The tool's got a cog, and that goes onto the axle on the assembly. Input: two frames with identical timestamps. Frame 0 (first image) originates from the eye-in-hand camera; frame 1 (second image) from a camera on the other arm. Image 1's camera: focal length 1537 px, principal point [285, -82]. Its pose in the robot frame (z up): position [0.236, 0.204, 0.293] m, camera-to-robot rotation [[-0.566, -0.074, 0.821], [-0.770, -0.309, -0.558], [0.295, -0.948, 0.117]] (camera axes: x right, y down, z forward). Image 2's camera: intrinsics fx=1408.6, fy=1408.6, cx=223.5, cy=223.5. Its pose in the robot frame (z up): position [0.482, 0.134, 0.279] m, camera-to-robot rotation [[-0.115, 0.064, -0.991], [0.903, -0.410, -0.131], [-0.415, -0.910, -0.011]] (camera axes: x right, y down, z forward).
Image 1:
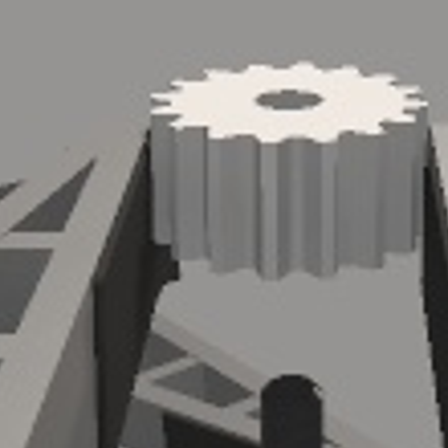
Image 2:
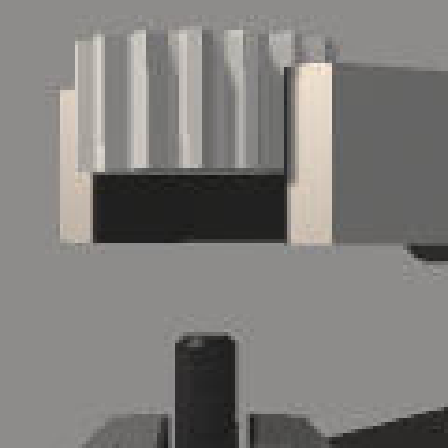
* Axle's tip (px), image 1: [291, 385]
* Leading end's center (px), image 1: [289, 226]
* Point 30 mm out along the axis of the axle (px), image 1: [289, 74]
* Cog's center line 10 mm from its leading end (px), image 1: [288, 121]
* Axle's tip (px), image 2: [206, 335]
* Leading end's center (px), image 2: [206, 172]
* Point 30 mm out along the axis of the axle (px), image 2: [205, 21]
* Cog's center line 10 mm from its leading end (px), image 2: [205, 67]
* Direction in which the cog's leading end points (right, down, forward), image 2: [0.01, 1.00, 0.00]
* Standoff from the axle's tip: 16 mm
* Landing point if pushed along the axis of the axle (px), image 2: [206, 335]
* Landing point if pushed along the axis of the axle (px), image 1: [290, 385]

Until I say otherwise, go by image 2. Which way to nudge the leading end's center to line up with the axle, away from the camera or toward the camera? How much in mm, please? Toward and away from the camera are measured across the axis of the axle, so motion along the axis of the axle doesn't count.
0 mm

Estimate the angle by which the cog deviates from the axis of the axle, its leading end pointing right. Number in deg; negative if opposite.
+0.2
